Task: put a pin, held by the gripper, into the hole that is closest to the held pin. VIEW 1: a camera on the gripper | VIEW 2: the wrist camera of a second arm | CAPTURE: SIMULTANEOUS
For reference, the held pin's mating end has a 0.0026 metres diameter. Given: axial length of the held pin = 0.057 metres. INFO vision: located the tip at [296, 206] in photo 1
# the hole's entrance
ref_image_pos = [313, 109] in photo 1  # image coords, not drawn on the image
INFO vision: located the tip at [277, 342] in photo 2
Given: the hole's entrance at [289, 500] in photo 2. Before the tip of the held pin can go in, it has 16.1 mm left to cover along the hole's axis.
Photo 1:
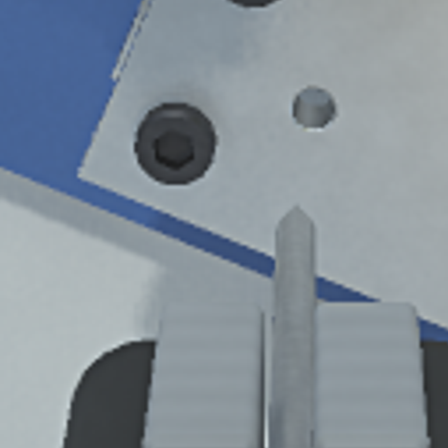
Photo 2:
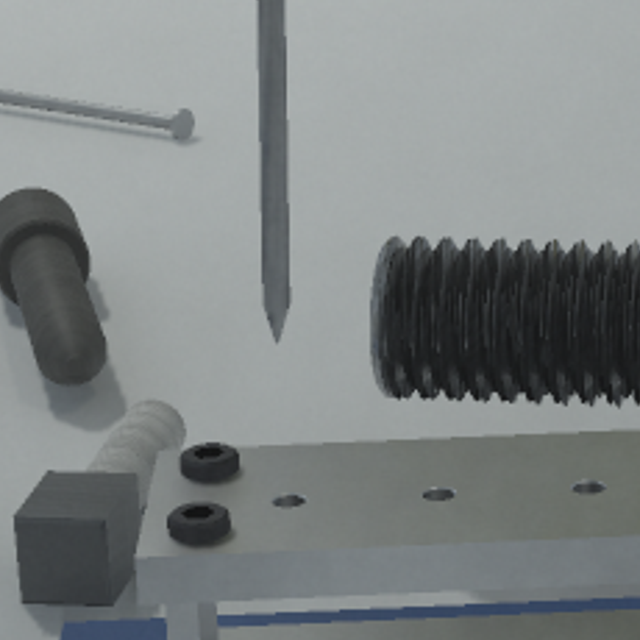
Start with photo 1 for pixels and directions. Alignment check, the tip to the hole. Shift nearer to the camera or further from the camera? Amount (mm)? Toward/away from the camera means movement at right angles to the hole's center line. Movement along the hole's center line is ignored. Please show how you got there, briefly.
Photo 1: tip at [296, 206], hole at [313, 109]
Photo 2: tip at [277, 342], hole at [289, 500]
Let g be the gap along the axis, d the offset away from photo 1's camera, and s the offset to the right in photo 1
s ≈ -0.3 mm
In photo 1 it looks 6.3 mm out along the axis: 0.37 g + 0.93 d = 6.3
In photo 2 it looks 14.6 mm out along the axis: 0.92 g - 0.39 d + 0.08 s = 14.6
Solving: g = 16.1 mm, d = 0.4 mm
So: 0.4 mm nearer

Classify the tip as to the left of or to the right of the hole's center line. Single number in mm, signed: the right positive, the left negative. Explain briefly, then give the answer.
Tip at [296, 206], hole at [313, 109]
Gap along the axis ≈ 16.1 mm
Pushed straight in, it lands at [308, 114]
Its miss has a component of 4.2 px to the left
Scale that way ≈ 14.01 px/mm
Offset = 4.2 / 14.01 = 0.3 mm
So: -0.3

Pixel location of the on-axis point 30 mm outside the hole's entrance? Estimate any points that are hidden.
[289, 296]

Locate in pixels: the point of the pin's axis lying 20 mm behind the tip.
[293, 347]

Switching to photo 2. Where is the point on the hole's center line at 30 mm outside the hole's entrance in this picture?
[270, 198]

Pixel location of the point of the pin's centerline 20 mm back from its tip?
[273, 134]

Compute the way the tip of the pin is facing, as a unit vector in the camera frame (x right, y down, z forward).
[0.00, 0.96, 0.28]

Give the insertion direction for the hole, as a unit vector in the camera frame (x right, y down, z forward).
[0.04, 0.95, 0.30]

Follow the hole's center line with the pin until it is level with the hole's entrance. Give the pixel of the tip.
[287, 502]
